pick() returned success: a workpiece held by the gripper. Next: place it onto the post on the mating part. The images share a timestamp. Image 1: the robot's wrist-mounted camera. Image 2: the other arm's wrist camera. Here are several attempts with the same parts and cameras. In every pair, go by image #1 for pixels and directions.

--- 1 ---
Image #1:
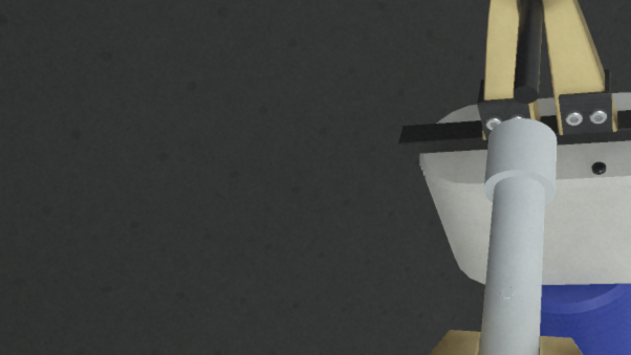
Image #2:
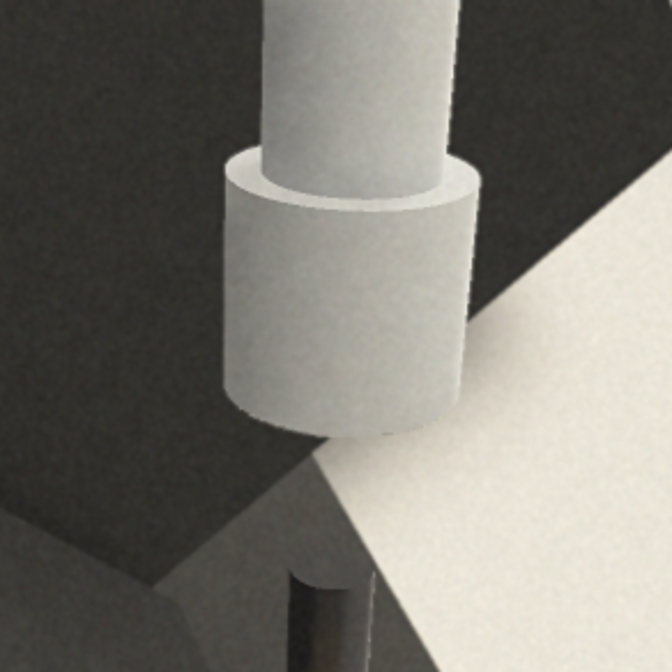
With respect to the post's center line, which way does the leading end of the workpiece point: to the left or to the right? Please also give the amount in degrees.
0.0°
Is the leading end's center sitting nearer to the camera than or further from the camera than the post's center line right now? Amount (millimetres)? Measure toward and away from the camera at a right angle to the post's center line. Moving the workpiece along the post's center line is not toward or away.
0.0 mm
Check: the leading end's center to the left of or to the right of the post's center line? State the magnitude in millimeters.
0.0 mm

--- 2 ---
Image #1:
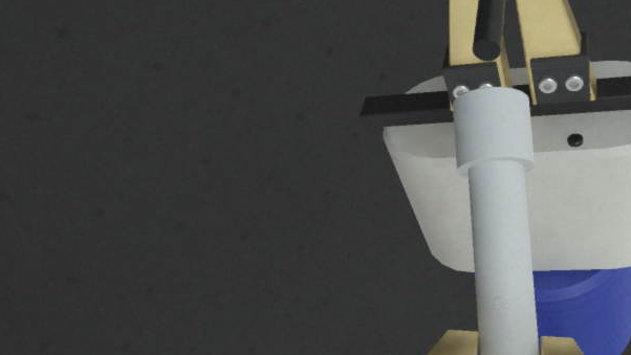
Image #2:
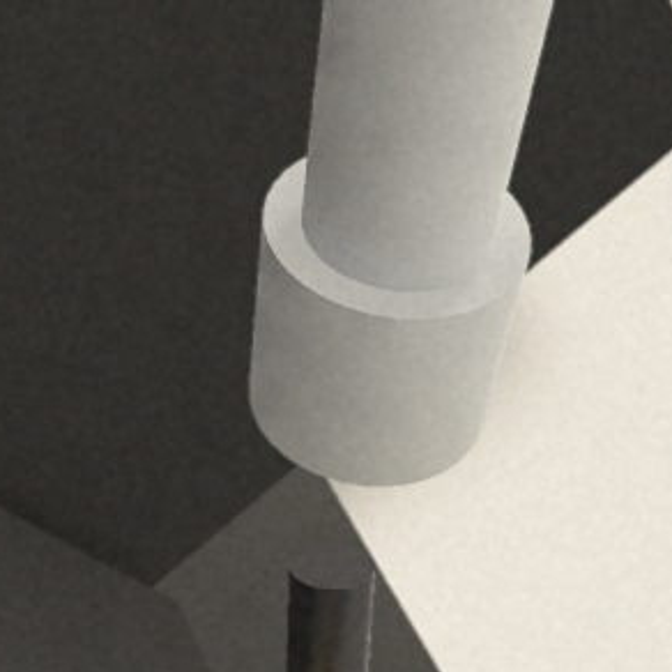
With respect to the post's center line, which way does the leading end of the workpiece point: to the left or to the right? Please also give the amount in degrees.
9.6° left
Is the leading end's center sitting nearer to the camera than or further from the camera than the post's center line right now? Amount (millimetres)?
0.8 mm further
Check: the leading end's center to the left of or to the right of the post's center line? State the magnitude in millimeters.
2.3 mm right

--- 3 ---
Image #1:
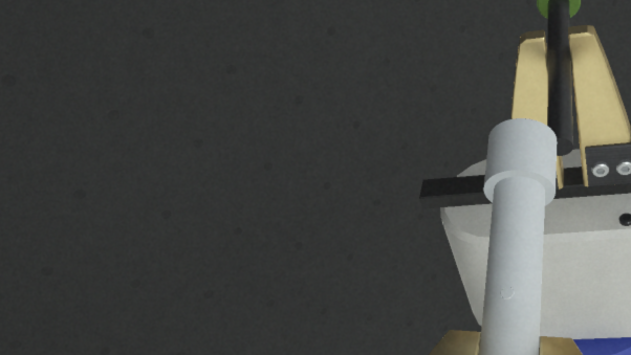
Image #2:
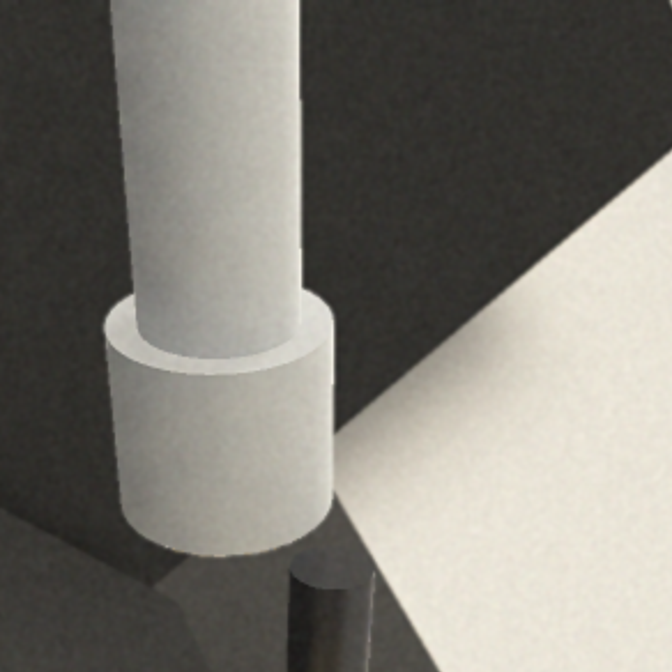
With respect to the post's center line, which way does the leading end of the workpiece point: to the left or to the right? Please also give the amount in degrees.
1.5° right
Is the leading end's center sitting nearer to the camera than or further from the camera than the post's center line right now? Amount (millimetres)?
5.0 mm nearer
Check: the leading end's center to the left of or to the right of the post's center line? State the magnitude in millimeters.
9.8 mm left
